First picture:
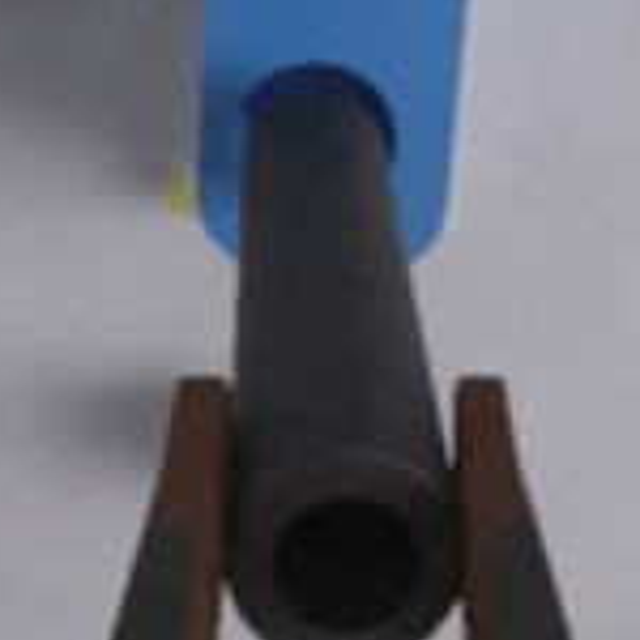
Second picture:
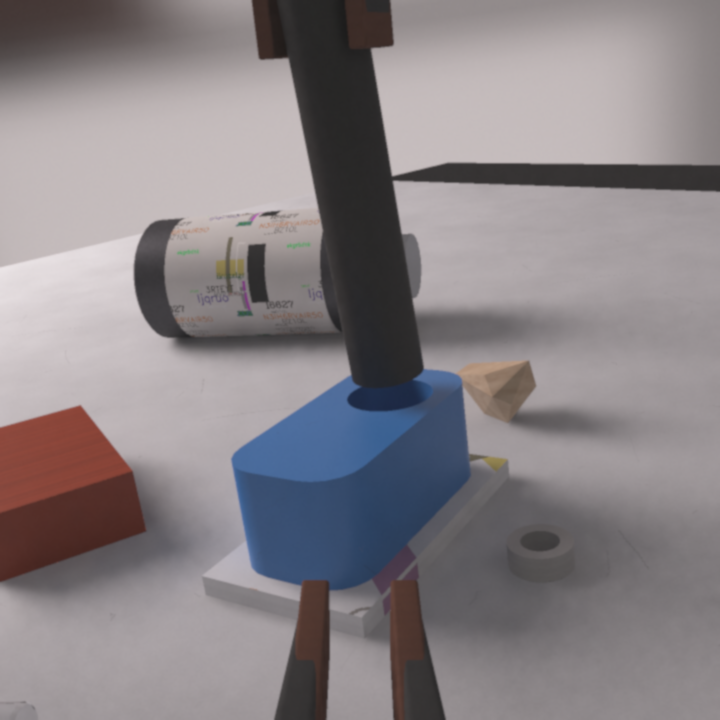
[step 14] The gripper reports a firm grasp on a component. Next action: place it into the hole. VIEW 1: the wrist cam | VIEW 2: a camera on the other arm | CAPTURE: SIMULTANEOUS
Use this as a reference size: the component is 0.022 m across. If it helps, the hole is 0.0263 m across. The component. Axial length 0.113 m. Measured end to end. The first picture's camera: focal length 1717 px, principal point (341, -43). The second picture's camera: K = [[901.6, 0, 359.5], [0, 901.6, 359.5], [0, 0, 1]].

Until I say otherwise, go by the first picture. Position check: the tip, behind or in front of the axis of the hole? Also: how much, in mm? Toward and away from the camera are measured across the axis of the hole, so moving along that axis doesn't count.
behind, 0.4 mm

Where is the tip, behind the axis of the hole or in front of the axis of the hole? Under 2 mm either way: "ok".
ok

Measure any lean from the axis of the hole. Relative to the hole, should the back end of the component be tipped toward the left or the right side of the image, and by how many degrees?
Toward the left side, 2 degrees

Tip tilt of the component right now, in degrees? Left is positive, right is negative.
+2°

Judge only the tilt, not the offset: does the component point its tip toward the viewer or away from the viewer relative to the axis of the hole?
away

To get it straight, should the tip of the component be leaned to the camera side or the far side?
Lean it 4° to the camera side.

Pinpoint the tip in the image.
(314, 160)

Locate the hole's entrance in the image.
(314, 140)

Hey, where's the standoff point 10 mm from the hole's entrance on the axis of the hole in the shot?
(314, 165)

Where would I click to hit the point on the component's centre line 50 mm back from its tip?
(324, 288)

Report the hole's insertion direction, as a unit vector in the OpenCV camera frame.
[-0.01, -0.27, 0.96]

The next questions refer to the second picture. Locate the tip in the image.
(387, 372)

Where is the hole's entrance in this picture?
(389, 394)

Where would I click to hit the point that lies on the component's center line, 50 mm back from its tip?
(358, 210)

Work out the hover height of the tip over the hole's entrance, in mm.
7.0 mm

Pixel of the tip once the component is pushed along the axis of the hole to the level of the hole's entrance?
(390, 394)

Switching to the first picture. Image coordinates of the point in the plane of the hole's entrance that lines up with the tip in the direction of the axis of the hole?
(314, 143)
